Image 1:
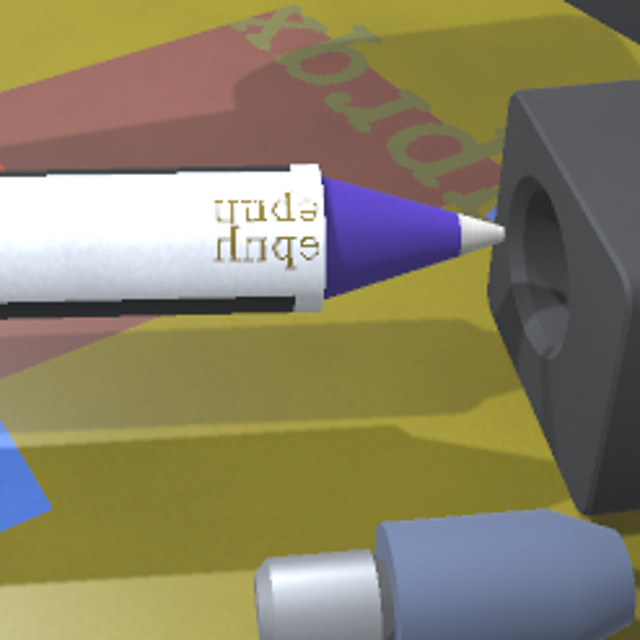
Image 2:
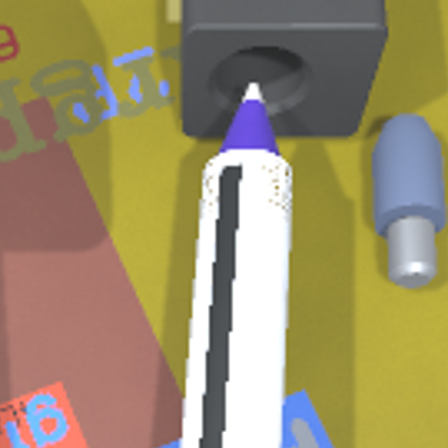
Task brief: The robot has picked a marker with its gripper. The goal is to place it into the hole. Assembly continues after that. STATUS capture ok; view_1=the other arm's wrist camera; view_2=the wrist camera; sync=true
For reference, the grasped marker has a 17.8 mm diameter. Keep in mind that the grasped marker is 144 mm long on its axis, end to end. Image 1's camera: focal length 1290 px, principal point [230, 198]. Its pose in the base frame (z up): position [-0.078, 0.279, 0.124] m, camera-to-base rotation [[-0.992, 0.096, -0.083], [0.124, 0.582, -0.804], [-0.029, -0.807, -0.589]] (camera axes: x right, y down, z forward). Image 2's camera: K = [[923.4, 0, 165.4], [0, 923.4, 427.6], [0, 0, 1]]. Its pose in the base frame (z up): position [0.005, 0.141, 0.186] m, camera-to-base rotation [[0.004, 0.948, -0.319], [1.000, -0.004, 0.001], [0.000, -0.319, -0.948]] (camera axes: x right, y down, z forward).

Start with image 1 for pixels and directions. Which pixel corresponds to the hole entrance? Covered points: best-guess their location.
[536, 266]
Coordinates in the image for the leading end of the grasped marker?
[502, 234]
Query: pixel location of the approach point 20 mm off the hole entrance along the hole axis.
[376, 283]
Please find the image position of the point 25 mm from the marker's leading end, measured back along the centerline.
[297, 238]
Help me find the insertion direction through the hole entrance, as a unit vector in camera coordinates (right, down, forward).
[0.99, -0.10, 0.08]
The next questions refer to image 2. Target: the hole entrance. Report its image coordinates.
[260, 83]
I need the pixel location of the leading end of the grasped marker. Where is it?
[253, 86]
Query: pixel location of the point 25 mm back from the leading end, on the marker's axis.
[247, 187]
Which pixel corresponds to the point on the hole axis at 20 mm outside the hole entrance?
[263, 163]
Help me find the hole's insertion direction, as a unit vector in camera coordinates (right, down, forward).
[0.00, -0.95, 0.32]
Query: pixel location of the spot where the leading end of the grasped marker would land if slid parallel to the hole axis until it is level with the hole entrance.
[253, 69]
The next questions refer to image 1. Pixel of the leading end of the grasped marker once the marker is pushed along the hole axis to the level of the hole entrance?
[535, 230]
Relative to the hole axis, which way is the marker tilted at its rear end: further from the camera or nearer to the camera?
Further
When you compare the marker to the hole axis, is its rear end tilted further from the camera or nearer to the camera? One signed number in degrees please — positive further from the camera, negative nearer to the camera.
3
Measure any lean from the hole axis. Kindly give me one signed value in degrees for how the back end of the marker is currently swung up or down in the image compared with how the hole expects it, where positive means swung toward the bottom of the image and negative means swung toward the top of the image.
-5°
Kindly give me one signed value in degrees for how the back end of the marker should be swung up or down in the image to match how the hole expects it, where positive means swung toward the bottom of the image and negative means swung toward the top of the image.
+5°
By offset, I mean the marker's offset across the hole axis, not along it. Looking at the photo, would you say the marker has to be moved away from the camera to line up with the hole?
Yes
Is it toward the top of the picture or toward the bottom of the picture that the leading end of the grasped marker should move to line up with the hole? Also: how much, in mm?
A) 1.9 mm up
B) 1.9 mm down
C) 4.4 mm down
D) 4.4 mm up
C
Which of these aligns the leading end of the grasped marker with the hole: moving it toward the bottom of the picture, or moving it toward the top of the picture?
Down
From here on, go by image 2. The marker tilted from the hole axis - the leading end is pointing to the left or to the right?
Right
